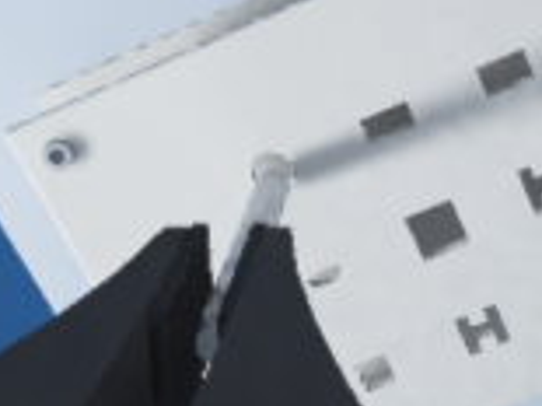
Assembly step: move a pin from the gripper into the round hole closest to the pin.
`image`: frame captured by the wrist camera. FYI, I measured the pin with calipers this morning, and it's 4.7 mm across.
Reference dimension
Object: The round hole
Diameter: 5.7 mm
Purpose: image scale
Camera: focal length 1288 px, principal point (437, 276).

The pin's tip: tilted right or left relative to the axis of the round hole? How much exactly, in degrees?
3° right

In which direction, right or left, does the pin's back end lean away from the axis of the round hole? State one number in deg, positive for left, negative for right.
3

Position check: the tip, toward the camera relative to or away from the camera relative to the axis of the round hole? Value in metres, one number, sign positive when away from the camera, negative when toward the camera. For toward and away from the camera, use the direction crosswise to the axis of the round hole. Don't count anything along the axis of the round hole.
0.0011

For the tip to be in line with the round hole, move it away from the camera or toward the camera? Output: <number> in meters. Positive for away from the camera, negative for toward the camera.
-0.0011

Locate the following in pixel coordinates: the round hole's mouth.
(273, 172)

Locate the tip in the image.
(273, 185)

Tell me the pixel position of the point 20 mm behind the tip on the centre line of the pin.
(253, 240)

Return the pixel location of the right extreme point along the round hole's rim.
(293, 176)

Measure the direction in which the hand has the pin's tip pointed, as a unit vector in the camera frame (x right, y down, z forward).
[0.01, -0.40, 0.92]

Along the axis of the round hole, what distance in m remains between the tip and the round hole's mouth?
0.0020 m

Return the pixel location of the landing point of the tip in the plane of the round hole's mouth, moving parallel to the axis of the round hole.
(274, 180)
